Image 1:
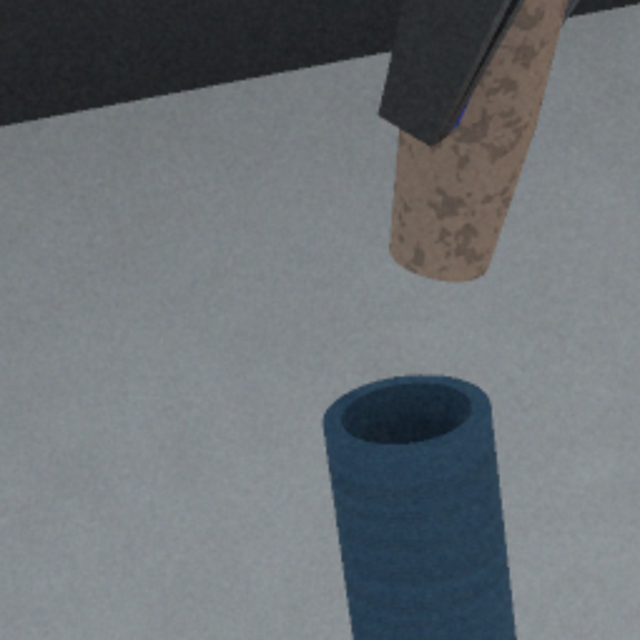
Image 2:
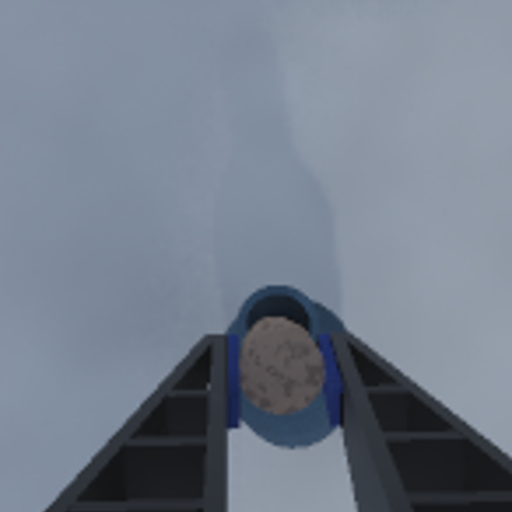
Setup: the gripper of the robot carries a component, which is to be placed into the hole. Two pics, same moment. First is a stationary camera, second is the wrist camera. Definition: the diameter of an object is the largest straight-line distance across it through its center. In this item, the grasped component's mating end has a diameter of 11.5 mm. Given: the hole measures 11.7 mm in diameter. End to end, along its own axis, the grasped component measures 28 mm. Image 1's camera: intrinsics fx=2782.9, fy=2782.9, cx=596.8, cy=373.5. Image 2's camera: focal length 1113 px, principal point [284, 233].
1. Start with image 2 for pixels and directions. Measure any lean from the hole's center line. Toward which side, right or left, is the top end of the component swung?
right
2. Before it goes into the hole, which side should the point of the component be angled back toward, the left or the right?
It should be angled back toward the right.
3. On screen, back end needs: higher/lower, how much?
Higher, 16°
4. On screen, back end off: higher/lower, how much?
Lower, 16°
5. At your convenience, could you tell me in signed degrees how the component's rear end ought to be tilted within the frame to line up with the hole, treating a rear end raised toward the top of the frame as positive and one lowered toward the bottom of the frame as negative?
+16°
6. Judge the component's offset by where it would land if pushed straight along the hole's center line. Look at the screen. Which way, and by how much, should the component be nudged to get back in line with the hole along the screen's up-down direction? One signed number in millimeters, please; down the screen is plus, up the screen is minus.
-5.1 mm
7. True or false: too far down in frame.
True
